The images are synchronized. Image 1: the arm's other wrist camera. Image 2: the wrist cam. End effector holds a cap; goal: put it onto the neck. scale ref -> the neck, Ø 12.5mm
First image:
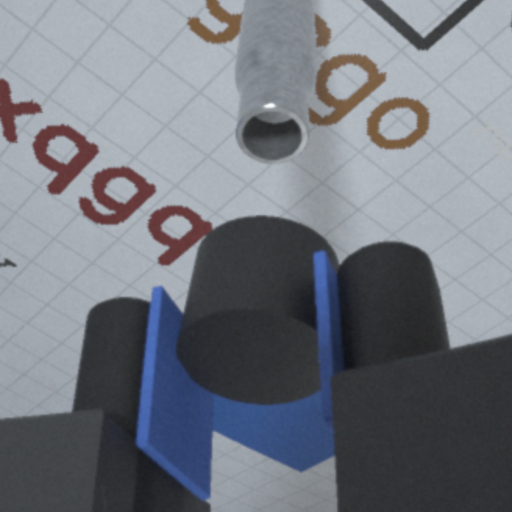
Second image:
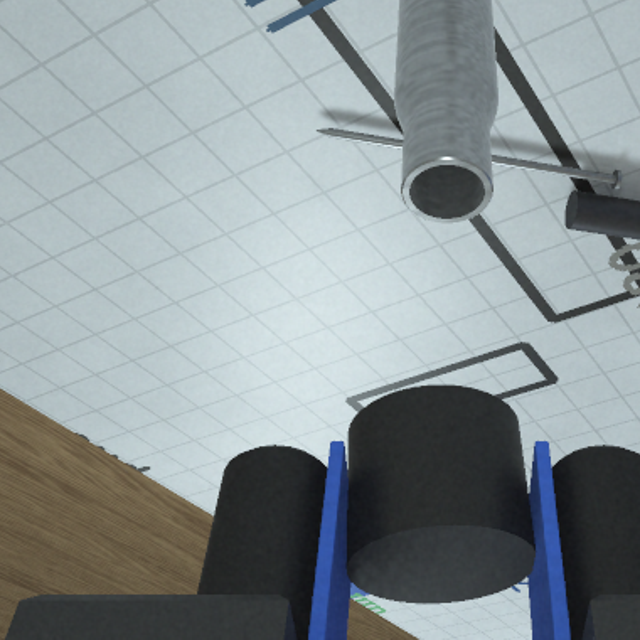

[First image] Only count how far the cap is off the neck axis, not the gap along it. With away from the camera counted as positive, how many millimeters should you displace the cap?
4 mm
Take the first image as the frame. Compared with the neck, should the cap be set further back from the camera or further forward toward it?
Further back
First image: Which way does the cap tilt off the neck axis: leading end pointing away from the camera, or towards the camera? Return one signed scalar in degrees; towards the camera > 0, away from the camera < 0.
1.3
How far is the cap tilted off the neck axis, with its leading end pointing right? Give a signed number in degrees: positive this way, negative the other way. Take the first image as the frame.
3.2
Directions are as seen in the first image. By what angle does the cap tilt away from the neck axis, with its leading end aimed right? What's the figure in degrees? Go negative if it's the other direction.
3.2
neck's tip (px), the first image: (272, 136)
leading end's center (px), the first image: (267, 266)
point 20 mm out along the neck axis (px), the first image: (267, 214)
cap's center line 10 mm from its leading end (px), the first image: (259, 324)
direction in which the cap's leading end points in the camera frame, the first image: [0.10, -0.56, 0.83]
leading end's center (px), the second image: (433, 430)
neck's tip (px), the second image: (447, 192)
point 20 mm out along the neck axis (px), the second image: (448, 309)
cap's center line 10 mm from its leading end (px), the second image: (439, 514)
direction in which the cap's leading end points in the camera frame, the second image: [-0.06, -0.73, 0.68]
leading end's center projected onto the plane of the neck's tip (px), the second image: (434, 210)
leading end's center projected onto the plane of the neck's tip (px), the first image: (275, 117)
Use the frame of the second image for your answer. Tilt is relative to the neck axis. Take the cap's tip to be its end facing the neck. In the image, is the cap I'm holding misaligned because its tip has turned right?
No
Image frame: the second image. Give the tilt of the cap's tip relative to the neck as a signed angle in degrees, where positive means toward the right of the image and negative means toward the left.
-3.4°
